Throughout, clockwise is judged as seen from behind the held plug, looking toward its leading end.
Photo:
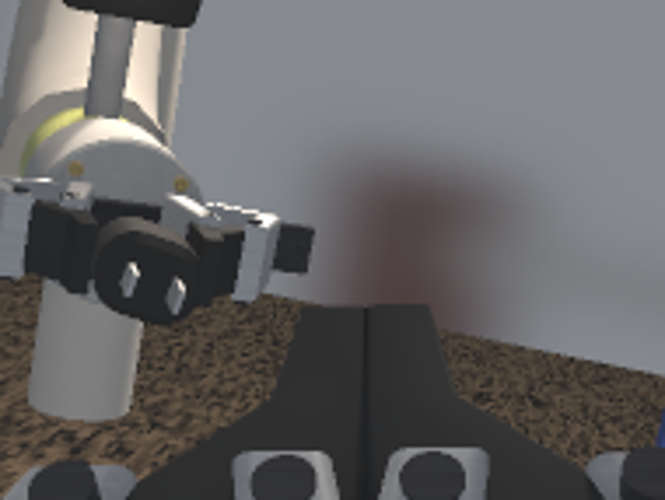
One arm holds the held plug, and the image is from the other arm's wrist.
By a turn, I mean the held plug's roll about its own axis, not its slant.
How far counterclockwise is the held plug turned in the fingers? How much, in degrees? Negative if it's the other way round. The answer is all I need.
13

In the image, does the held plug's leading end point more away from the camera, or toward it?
toward
